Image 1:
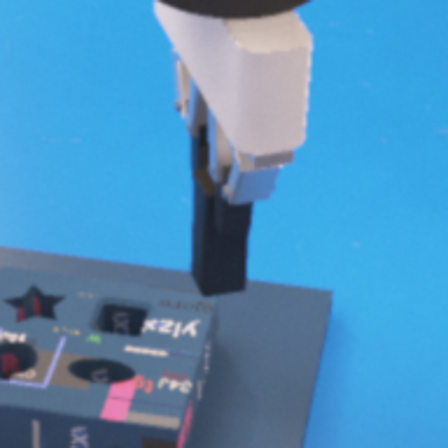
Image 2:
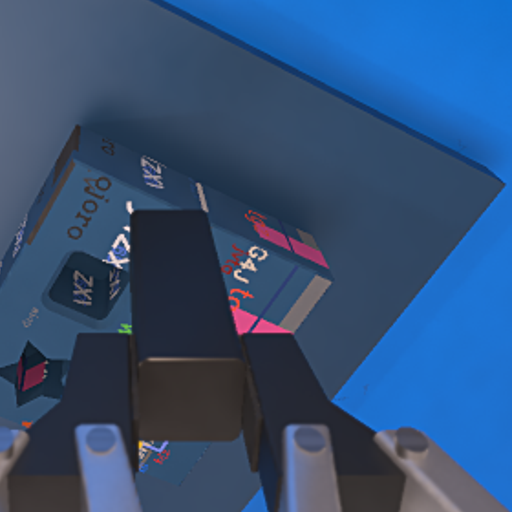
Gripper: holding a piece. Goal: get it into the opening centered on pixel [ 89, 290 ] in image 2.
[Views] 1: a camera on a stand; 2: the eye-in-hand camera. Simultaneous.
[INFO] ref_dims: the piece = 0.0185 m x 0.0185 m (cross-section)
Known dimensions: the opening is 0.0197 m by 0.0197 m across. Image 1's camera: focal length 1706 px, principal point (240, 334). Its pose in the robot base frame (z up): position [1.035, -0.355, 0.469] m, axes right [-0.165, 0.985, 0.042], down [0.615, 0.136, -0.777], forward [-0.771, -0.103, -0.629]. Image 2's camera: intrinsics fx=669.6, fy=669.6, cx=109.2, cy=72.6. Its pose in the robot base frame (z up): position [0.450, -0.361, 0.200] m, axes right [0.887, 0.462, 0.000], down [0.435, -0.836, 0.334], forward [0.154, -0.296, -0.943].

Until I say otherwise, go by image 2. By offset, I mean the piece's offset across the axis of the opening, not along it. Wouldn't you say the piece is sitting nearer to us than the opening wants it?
Yes

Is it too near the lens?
Yes

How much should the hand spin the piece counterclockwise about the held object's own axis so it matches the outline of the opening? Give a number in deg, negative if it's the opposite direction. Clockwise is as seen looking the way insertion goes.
-27

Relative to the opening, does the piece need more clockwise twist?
Yes.
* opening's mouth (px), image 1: (121, 316)
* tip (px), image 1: (218, 280)
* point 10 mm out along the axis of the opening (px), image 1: (121, 297)
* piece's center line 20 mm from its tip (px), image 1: (219, 239)
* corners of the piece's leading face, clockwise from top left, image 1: (189, 270), (233, 263), (247, 290), (202, 298)
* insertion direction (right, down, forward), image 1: [-0.04, 0.78, 0.63]
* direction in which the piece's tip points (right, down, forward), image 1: [-0.04, 0.78, 0.63]
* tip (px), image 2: (167, 242)
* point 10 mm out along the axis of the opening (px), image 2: (88, 313)
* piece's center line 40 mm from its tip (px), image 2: (185, 366)
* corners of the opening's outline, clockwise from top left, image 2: (74, 252), (134, 278), (103, 327), (44, 302)
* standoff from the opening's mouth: 26 mm
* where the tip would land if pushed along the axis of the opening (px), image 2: (160, 188)
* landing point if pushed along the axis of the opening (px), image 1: (216, 332)
